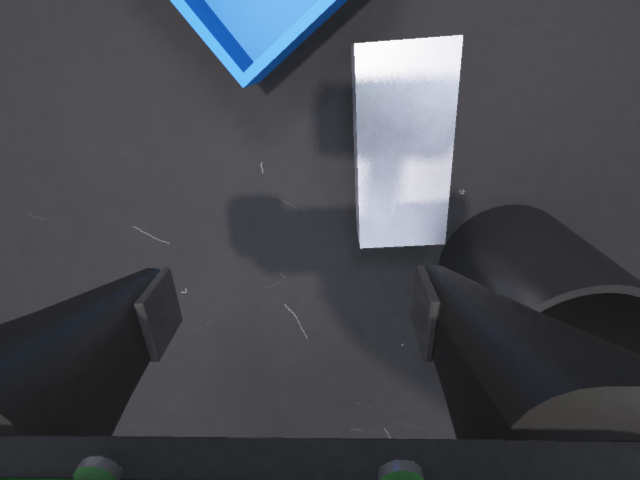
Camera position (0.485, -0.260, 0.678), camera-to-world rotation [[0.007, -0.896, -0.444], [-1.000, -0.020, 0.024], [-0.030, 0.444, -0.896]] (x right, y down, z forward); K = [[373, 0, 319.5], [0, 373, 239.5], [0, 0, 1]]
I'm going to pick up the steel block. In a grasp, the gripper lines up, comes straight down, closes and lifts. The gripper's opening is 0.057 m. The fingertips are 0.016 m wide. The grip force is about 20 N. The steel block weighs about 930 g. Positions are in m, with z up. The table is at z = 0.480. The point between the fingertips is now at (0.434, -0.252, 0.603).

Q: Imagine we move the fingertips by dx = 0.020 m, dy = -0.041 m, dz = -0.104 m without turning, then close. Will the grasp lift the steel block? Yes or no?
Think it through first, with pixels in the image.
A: Open fingertips: (340, 133) and (464, 130)
Their height above the table: 0.019 m
Way in: clear.
The fingers overlap it by 0.011 m from their tips.
Width at the pads: 0.042 m
Once gripped, the pads press on it head-on.
Weight: about 930 g
Center of mass: (399, 147), 0.008 m horizontally from the middle of where it's gripped
The pads can hold that.
Answer: Yes
